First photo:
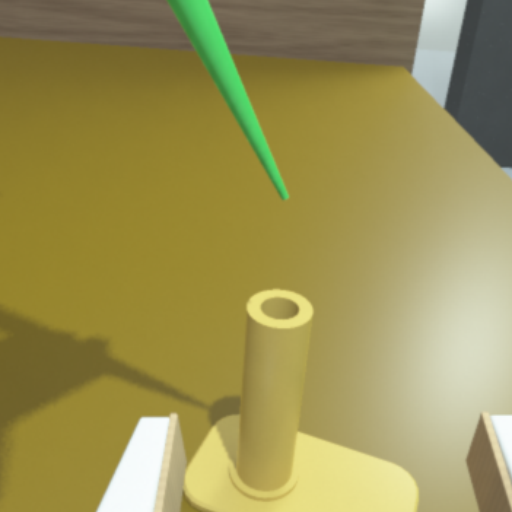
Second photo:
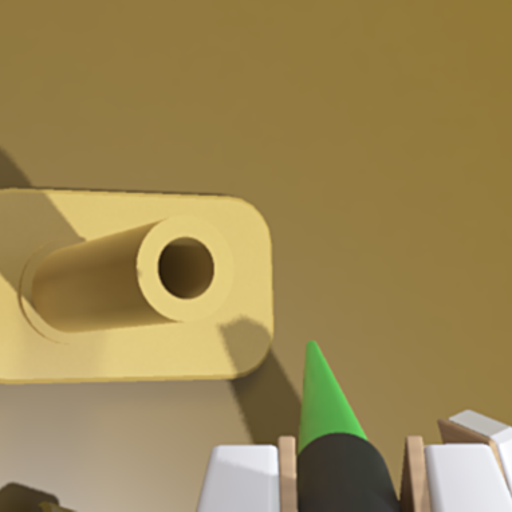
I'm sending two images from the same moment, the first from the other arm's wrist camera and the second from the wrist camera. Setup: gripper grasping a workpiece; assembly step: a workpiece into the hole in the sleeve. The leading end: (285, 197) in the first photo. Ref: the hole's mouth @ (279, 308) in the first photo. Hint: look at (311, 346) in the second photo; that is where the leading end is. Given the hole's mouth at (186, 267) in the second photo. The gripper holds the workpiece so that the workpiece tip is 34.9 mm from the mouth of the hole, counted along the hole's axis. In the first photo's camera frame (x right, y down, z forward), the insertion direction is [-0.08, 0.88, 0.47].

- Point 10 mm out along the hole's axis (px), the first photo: (283, 272)
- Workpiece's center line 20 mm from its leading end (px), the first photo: (240, 108)
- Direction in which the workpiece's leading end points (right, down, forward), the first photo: [0.40, 0.78, 0.48]
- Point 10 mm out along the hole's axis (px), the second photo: (212, 262)
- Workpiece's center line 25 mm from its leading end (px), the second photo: (321, 395)
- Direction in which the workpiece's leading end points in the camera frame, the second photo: [0.01, 0.02, 1.00]
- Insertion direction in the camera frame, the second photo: [-0.42, 0.23, 0.88]
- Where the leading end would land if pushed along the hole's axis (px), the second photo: (203, 351)
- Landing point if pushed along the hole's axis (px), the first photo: (272, 340)
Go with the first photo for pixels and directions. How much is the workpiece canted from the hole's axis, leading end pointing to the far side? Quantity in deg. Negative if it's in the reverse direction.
+6
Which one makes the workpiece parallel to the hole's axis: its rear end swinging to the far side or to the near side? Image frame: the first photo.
Far side
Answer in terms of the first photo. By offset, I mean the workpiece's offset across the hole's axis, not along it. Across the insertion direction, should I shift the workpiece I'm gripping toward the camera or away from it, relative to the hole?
I should shift it away from the camera.
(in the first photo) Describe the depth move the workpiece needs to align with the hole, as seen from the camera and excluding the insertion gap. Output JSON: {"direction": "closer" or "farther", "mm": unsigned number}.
{"direction": "farther", "mm": 12.6}
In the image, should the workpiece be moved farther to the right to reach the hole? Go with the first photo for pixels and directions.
Yes
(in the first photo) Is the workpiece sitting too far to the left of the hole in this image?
Yes
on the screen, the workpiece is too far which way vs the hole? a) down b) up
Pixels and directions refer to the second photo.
a
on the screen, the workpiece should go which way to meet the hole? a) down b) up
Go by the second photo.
b
